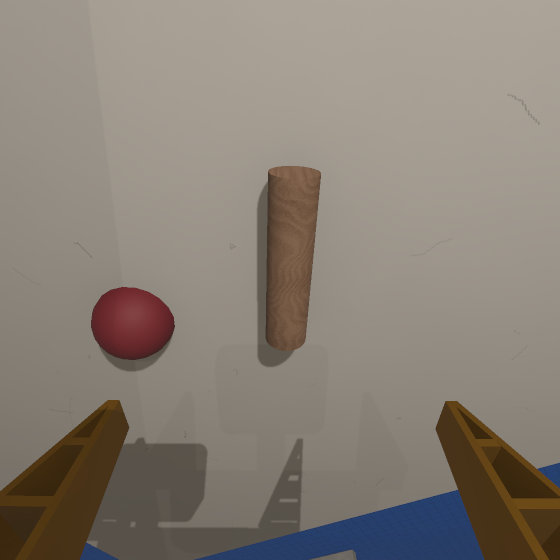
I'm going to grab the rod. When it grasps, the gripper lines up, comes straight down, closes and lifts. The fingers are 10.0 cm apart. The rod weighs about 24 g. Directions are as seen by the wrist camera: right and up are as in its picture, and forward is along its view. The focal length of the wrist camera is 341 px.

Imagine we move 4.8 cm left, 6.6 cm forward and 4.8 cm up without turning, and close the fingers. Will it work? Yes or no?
No

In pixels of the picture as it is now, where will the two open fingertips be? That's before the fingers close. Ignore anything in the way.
[89, 268] and [284, 269]

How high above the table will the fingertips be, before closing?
1.2 cm
